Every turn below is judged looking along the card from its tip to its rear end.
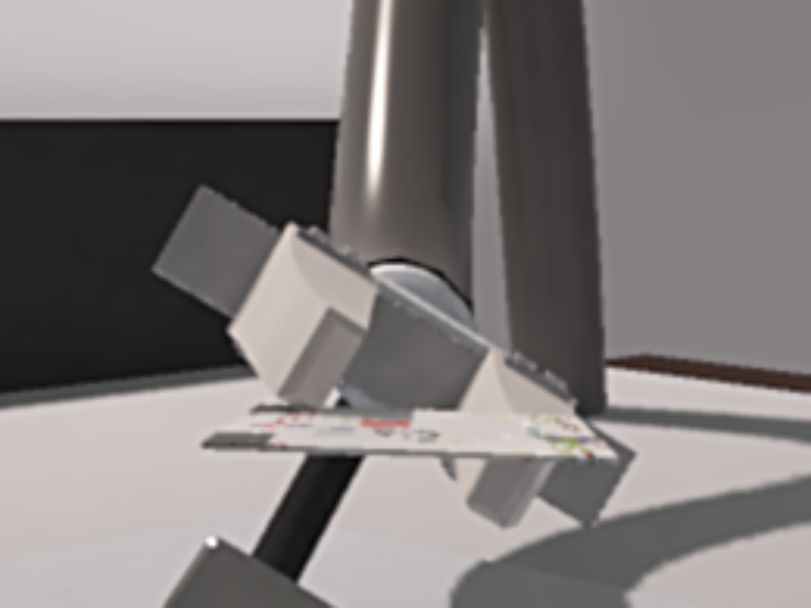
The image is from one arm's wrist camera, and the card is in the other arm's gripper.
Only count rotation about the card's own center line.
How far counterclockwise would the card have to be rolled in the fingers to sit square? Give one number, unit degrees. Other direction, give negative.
-29.7
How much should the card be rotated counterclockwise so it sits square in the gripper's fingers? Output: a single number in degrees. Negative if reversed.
-29.7
